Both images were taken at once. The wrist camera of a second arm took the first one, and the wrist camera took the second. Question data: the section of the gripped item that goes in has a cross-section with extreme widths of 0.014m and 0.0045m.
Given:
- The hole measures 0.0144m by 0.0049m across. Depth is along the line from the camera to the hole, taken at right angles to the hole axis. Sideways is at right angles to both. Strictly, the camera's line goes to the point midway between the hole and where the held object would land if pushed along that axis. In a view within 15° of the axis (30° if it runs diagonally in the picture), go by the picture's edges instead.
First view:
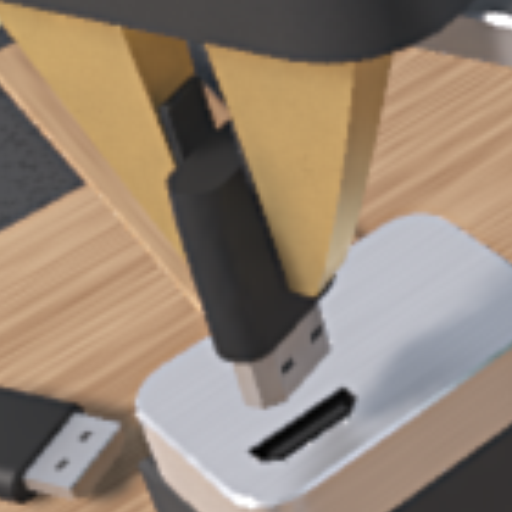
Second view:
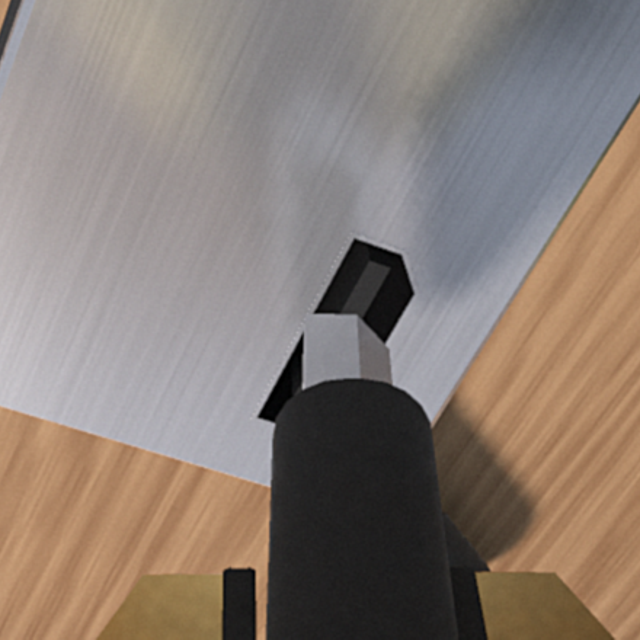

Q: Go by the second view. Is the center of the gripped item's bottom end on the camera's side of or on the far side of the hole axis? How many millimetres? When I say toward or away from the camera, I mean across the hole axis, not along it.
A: camera's side, 1.1 mm
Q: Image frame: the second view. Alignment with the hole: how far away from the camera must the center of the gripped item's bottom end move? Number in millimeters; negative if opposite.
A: 1.1
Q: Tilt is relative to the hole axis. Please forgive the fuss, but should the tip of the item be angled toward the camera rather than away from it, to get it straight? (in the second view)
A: Yes
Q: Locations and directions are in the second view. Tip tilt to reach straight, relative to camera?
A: 4° toward the camera.
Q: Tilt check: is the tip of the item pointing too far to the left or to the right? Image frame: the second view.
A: right
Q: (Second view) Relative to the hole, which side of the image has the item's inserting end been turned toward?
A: Right
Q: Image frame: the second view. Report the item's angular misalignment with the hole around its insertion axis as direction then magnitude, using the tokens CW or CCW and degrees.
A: CCW 22
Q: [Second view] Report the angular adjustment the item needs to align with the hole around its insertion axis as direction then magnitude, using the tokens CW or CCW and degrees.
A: CW 22
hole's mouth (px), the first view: (307, 427)
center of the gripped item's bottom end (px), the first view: (294, 373)
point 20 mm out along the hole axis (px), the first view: (269, 309)
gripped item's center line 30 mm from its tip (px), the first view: (236, 171)
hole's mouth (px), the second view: (340, 343)
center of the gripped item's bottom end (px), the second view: (343, 421)
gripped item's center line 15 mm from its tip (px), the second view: (350, 621)
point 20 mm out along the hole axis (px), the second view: (365, 599)
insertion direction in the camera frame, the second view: [-0.01, -0.56, 0.83]
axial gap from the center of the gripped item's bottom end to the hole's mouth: 8.3 mm
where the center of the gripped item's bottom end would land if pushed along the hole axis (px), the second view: (334, 329)
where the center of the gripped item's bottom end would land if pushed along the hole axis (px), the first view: (309, 420)
